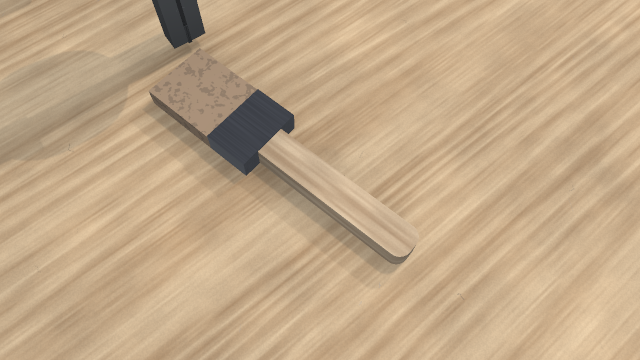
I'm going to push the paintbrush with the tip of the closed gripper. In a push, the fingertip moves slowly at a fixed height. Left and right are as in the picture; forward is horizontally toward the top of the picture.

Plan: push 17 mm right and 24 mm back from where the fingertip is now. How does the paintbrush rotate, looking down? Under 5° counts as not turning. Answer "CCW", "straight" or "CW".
straight
